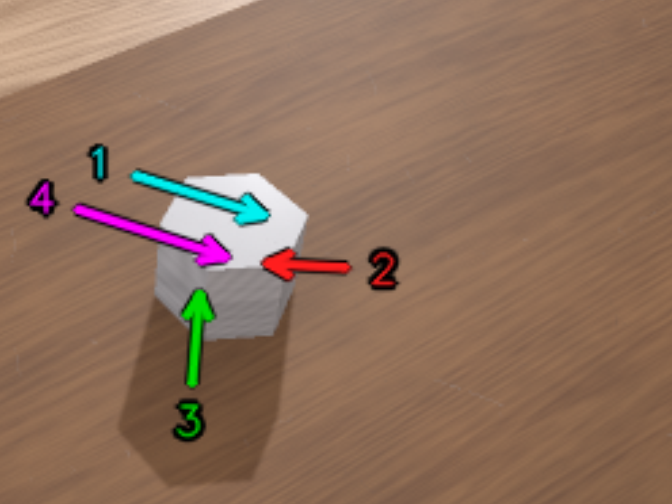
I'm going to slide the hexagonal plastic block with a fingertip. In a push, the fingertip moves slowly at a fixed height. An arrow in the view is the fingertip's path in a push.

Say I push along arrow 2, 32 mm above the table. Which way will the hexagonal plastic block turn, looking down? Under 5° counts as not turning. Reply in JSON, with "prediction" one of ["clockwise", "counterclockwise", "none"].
{"prediction": "clockwise"}
